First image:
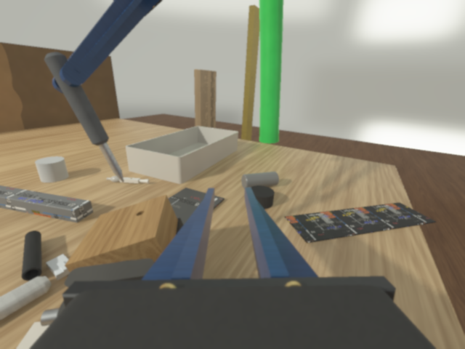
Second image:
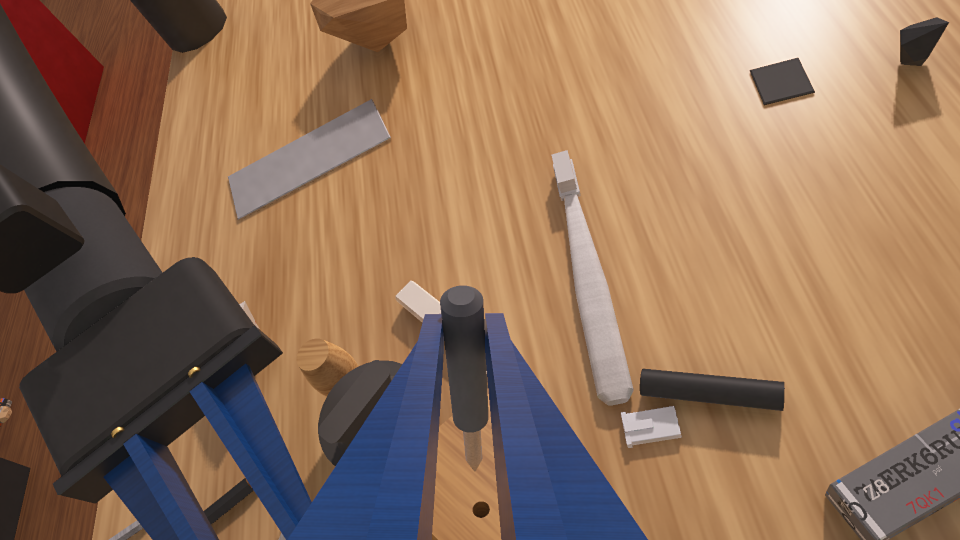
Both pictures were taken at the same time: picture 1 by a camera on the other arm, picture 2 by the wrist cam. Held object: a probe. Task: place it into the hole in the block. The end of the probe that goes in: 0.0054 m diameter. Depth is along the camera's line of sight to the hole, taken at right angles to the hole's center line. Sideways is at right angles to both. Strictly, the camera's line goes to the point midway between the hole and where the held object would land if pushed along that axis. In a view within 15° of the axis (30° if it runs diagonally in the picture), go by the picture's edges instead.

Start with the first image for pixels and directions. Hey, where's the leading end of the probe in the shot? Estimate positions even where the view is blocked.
(123, 182)

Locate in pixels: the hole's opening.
(140, 213)

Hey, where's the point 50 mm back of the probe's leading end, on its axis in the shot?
(84, 111)

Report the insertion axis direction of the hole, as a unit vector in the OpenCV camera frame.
[0.26, 0.87, 0.41]

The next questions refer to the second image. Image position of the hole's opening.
(481, 509)

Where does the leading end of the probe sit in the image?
(474, 470)

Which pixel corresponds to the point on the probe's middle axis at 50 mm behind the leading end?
(467, 377)

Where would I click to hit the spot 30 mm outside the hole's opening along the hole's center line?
(474, 465)

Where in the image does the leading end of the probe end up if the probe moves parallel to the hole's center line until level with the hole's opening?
(481, 509)

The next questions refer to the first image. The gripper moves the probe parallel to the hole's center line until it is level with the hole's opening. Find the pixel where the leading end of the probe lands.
(140, 213)

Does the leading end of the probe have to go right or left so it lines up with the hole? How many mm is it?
0 mm

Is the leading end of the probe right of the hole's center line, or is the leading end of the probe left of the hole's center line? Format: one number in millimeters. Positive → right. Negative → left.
0

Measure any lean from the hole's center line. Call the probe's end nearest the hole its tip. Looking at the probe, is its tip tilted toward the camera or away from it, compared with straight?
toward

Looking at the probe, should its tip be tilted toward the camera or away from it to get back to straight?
away

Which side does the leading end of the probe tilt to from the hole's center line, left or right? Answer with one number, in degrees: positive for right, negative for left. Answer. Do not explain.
1
